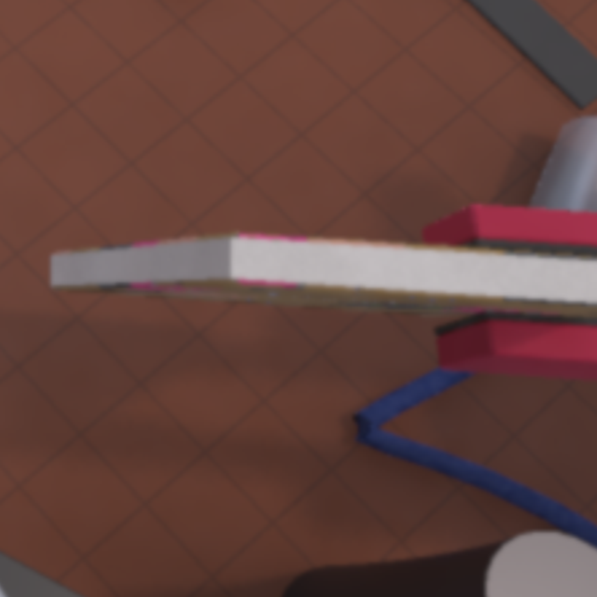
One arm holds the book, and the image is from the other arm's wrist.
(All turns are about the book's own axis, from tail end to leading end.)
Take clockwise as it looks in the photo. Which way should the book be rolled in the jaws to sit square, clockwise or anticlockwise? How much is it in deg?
13.1° anticlockwise
